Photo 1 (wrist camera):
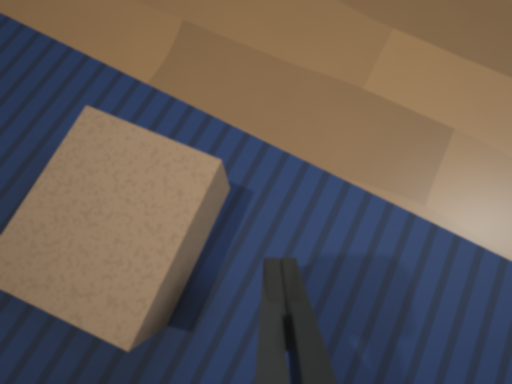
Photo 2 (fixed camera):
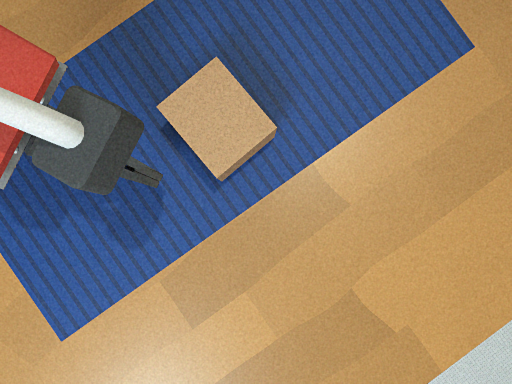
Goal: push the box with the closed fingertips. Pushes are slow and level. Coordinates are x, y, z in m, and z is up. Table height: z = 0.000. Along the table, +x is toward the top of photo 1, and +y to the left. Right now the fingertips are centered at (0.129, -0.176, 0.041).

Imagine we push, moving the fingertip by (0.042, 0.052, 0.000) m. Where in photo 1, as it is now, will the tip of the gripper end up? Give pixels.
(155, 172)

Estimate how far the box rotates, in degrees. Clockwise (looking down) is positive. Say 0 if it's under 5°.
-25

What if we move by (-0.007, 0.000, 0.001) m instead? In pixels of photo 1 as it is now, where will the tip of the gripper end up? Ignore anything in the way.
(279, 294)

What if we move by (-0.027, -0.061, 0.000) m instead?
(445, 351)

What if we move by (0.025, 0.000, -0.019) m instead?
(274, 219)

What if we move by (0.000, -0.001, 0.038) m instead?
(294, 280)

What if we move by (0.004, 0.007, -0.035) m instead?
(258, 264)

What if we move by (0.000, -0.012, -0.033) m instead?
(297, 273)
